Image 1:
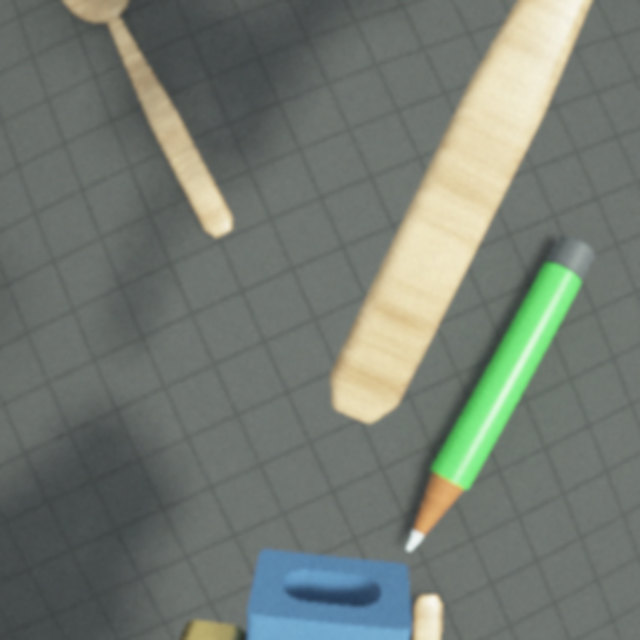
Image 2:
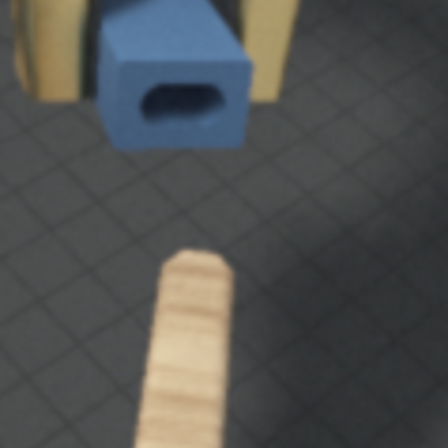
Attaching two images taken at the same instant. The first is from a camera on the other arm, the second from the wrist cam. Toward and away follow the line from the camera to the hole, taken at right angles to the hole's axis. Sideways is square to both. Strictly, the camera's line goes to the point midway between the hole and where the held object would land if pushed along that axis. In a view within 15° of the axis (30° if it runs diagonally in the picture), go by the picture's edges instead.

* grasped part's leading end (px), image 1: (352, 412)
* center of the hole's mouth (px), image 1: (331, 588)
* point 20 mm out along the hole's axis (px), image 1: (346, 459)
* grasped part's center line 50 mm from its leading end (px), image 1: (512, 87)
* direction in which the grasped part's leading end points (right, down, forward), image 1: [-0.42, 0.85, 0.30]
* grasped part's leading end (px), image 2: (199, 259)
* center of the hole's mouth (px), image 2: (182, 105)
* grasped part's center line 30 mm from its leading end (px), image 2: (185, 387)
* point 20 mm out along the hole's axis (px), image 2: (216, 166)
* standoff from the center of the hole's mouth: 19.2 mm
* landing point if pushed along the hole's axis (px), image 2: (169, 195)
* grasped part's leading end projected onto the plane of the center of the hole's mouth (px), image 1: (339, 526)

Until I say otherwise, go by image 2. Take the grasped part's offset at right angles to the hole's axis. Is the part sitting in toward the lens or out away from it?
out

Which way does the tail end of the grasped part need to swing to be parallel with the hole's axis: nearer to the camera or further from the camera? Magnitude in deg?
further, 8 deg

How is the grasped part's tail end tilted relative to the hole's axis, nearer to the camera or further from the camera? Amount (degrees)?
nearer, 8 deg

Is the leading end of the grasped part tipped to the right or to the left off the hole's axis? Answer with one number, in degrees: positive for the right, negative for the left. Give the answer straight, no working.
+16

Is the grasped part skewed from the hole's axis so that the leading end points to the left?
no

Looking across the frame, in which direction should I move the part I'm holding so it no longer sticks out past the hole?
To the right.
